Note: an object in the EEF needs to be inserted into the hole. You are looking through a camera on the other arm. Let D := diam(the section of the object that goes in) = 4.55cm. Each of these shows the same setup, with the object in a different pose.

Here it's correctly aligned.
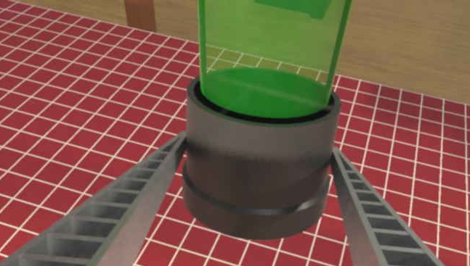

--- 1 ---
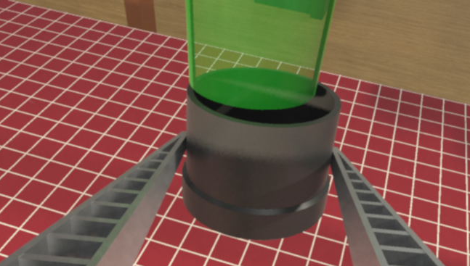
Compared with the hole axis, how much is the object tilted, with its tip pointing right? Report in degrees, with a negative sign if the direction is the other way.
0
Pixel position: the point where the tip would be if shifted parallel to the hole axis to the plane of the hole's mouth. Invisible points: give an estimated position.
[252, 87]
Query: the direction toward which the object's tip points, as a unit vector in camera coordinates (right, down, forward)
[-0.10, 0.85, 0.52]

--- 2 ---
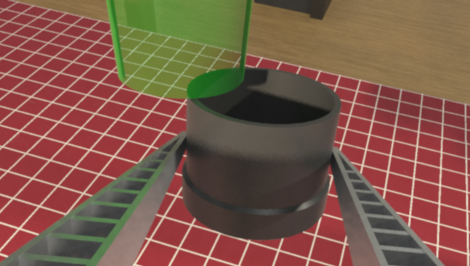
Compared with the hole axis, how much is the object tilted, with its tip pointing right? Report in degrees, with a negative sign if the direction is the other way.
1
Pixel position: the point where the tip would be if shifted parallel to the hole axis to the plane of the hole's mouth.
[182, 75]
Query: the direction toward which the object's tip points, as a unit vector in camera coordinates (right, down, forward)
[-0.09, 0.83, 0.55]

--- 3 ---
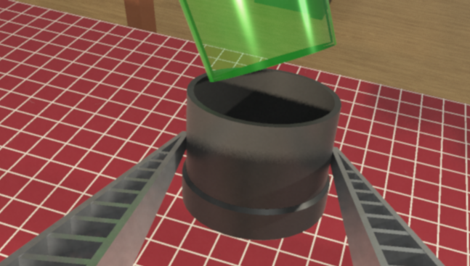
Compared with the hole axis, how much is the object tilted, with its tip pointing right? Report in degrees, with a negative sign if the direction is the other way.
22
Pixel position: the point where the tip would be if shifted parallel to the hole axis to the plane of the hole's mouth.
[269, 91]
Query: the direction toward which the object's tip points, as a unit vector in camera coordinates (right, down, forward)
[0.28, 0.92, 0.27]

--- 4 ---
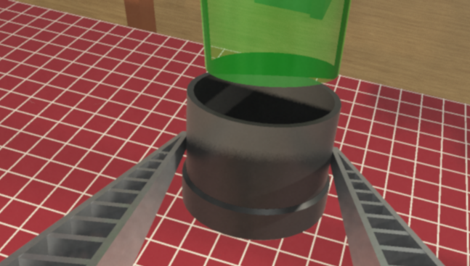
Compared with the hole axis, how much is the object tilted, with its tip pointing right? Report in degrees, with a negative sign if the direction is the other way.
4
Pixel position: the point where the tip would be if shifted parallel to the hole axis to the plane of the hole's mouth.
[269, 95]
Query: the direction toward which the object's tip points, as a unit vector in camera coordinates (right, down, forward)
[-0.04, 0.89, 0.45]

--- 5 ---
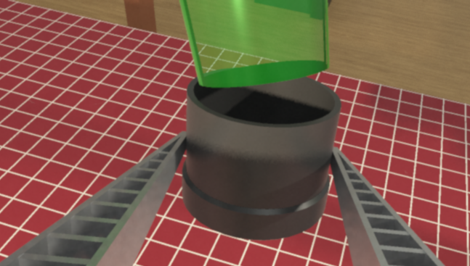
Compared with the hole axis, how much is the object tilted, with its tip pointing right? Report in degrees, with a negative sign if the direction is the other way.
13
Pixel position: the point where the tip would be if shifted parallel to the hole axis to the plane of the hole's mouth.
[262, 93]
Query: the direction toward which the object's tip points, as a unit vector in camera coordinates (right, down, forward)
[0.13, 0.93, 0.34]

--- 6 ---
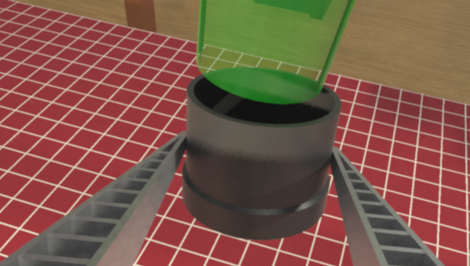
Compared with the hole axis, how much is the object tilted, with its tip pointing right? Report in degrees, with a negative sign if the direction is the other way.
-7
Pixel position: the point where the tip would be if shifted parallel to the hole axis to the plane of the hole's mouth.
[258, 89]
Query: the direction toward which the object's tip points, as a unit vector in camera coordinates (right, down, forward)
[-0.22, 0.77, 0.60]

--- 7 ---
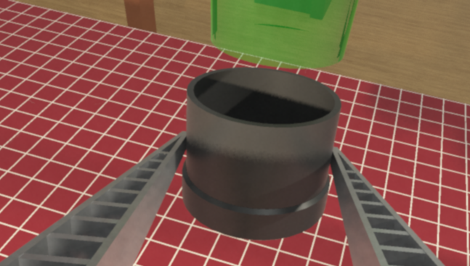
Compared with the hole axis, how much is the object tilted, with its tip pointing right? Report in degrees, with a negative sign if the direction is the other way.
-1
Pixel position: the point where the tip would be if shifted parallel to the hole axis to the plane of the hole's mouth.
[272, 91]
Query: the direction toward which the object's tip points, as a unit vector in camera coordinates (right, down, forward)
[-0.12, 0.84, 0.53]
